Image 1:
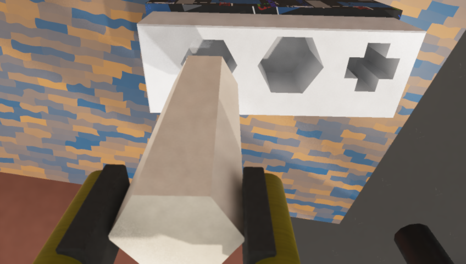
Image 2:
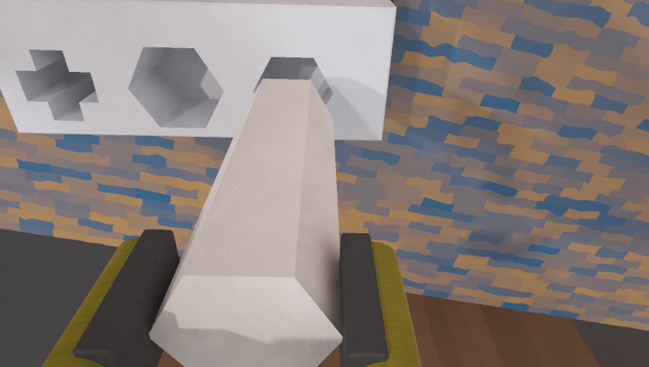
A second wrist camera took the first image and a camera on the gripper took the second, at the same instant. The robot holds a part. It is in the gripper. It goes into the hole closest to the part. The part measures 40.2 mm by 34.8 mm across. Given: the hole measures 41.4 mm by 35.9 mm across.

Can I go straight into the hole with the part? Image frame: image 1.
Yes. It's lined up and straight, so slide it straight in.
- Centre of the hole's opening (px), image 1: (209, 64)
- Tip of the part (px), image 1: (205, 83)
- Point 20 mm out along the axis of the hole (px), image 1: (207, 74)
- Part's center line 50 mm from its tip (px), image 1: (198, 124)
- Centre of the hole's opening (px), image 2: (293, 92)
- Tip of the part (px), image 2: (287, 117)
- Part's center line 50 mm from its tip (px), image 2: (276, 176)
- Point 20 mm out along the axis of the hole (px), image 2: (290, 107)
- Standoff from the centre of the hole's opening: 33.3 mm
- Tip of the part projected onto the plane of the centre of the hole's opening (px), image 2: (292, 92)
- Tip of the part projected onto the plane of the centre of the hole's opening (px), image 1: (209, 65)
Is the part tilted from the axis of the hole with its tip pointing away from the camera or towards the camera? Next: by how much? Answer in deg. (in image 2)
0°
